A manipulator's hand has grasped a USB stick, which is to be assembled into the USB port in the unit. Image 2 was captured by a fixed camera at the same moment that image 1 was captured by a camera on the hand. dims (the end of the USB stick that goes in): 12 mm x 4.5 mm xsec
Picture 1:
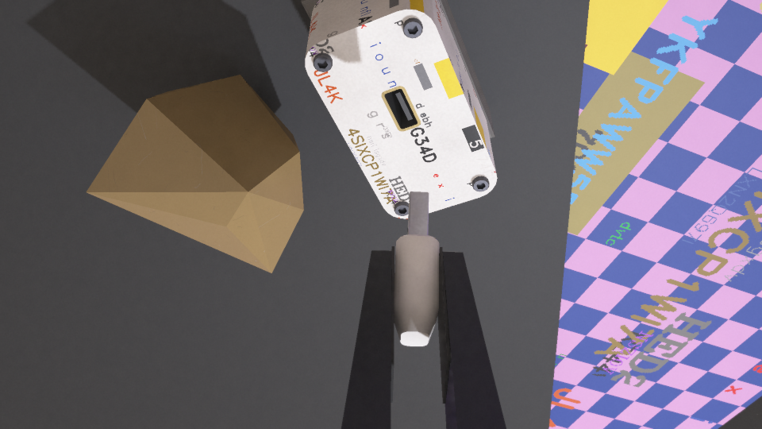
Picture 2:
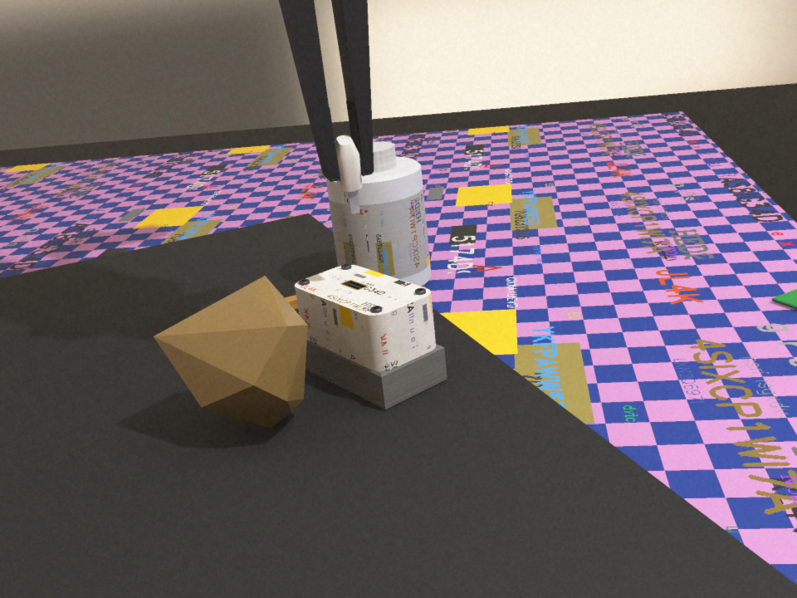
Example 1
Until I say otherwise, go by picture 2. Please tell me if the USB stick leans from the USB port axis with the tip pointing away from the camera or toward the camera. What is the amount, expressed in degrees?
away, 17°
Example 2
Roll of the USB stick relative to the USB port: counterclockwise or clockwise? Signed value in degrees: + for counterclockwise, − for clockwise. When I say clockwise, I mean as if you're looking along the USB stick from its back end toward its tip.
-24
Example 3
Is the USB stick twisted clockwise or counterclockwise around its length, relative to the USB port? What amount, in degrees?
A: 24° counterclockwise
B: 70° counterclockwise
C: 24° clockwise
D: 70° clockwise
C
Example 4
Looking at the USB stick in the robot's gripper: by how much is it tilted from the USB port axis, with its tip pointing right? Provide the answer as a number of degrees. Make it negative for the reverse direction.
-1
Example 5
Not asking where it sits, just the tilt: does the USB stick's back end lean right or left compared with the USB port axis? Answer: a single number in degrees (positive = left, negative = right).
-1
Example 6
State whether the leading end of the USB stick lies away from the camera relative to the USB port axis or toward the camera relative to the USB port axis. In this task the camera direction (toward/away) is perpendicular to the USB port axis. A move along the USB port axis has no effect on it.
toward
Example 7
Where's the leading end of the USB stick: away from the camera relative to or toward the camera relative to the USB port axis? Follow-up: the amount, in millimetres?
toward, 1.1 mm
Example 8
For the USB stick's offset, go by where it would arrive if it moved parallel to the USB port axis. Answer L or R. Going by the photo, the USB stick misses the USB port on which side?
R
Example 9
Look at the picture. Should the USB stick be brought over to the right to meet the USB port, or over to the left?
left
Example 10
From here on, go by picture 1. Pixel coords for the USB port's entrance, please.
x=401, y=109
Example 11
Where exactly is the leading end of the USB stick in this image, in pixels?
x=418, y=204
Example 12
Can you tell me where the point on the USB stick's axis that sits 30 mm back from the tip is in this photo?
x=415, y=320
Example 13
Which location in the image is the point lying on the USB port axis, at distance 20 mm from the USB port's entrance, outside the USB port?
x=402, y=153
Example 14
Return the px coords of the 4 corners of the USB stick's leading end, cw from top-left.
x=409, y=190, x=429, y=191, x=426, y=217, x=408, y=216
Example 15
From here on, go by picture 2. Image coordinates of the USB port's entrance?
x=353, y=285
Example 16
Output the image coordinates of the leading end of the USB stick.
x=352, y=207
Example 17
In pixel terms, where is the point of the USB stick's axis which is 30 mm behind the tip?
x=345, y=148
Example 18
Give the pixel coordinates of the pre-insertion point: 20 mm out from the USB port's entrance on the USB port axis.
x=348, y=244
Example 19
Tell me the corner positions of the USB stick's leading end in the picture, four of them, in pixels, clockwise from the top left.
x=343, y=201, x=353, y=199, x=360, y=212, x=350, y=215
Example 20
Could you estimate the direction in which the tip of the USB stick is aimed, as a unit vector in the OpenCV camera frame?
[0.06, 0.78, 0.62]
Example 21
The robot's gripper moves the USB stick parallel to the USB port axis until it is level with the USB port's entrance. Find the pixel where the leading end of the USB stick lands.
x=361, y=284
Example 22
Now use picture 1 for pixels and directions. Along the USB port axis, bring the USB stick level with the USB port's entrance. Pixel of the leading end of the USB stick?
x=413, y=114
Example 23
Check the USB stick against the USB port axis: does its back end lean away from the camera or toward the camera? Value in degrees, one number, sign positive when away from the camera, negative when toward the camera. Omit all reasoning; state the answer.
17
